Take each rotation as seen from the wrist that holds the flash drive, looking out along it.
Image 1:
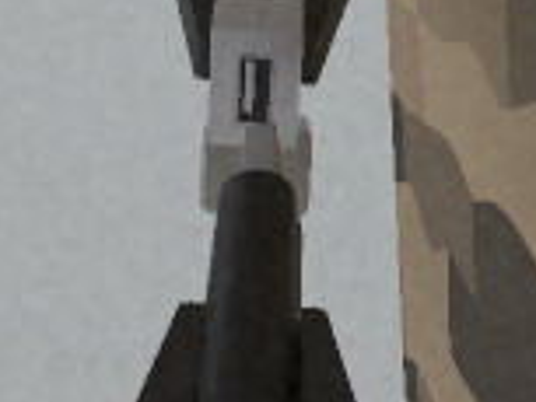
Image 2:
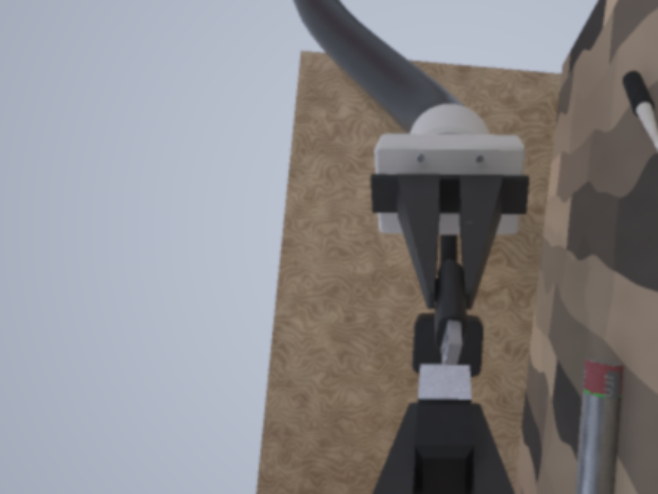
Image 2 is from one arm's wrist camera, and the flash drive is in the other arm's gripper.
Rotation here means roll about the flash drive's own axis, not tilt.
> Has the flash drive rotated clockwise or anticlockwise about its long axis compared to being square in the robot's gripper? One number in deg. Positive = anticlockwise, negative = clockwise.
+11
